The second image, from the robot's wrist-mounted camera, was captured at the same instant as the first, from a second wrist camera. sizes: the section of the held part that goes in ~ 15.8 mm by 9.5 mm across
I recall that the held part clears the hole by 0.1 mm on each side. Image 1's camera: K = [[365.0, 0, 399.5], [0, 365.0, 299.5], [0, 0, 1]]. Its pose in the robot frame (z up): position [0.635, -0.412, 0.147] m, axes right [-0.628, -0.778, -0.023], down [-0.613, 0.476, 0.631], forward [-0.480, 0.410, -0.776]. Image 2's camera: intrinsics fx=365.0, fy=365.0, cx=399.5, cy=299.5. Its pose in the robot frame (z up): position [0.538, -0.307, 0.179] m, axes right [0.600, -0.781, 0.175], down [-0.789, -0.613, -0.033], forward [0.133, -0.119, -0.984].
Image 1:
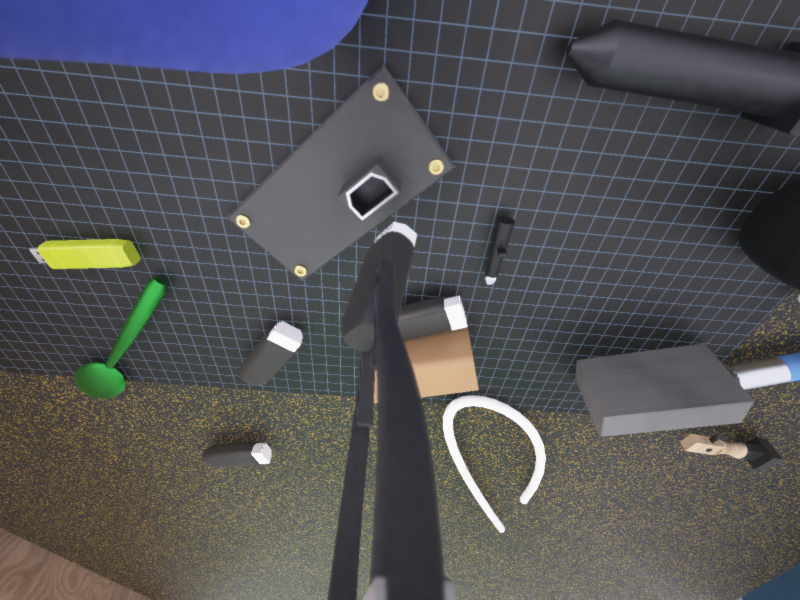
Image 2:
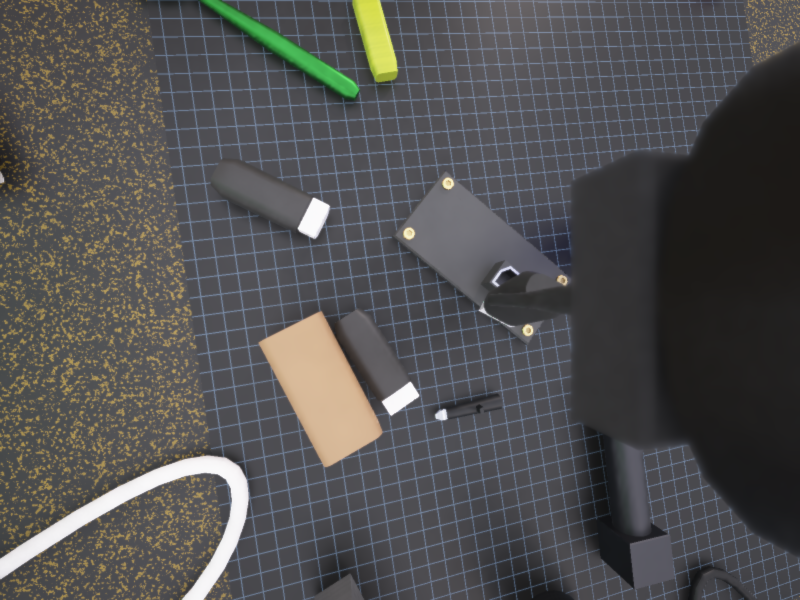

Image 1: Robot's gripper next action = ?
Tilt the held part's tail end 7 degrees to the right and 7 degrees toward the viewer, pivoting on its tip. Roll it 9 degrees clockwise, as seen from its tail end. Shift the held part 11.5 mm to the left and 12.0 mm toward the viewer. Then guide it straight in.
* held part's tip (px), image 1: (394,237)
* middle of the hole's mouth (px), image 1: (369,195)
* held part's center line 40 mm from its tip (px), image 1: (371,313)
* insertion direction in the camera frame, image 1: [0.02, -0.63, 0.78]
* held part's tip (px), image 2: (498,309)
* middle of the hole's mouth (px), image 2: (513,283)
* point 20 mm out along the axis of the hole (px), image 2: (535,280)
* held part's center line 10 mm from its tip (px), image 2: (506,306)
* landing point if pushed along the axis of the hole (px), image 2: (491,309)
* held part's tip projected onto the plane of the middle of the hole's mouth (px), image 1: (394,228)
